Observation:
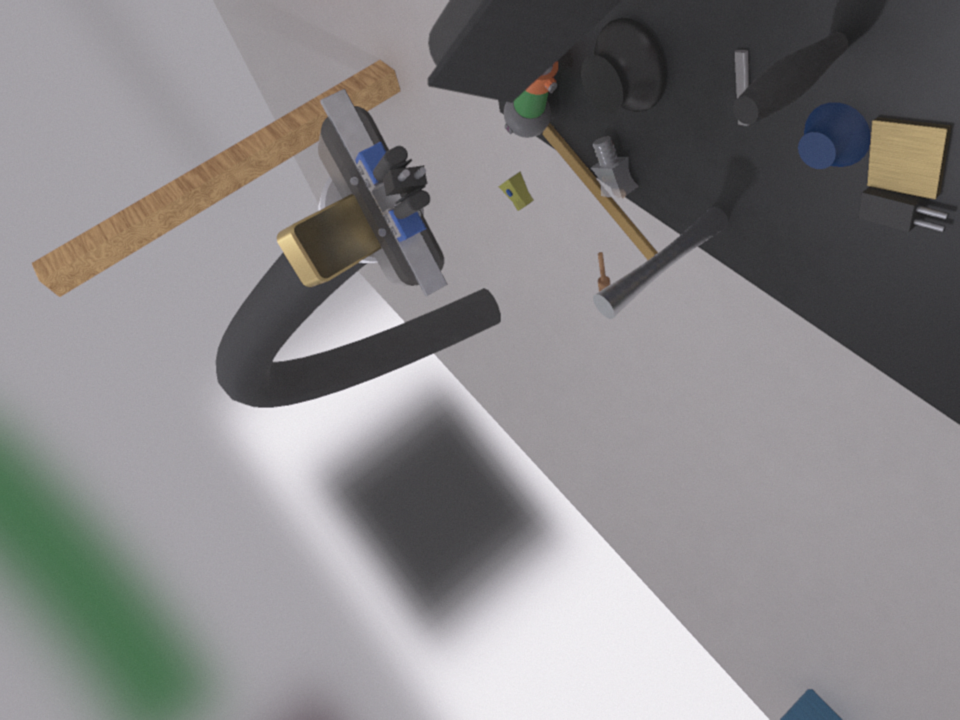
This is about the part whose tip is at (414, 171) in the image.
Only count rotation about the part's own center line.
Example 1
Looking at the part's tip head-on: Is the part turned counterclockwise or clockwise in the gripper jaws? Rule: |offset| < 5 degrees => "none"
clockwise
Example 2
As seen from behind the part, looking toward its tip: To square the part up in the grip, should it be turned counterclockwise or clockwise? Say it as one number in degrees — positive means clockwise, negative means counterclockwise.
18
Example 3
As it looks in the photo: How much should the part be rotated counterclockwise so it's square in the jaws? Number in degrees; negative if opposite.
18
